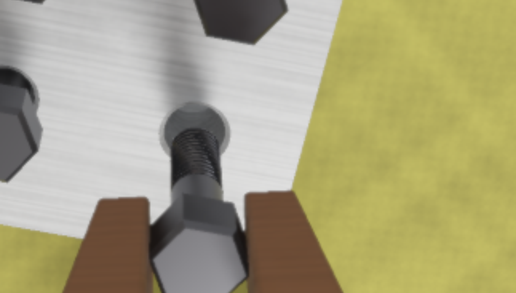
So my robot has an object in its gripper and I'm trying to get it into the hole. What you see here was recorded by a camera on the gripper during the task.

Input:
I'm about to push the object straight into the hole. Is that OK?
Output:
Yes. It's lined up and straight, so slide it straight in.
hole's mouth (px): [194, 134]
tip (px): [195, 148]
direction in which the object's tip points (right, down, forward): [-0.03, -0.34, 0.94]
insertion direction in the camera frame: [-0.03, -0.34, 0.94]
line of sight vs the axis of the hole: 27°
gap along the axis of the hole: 3.7 mm
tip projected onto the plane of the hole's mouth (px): [194, 134]
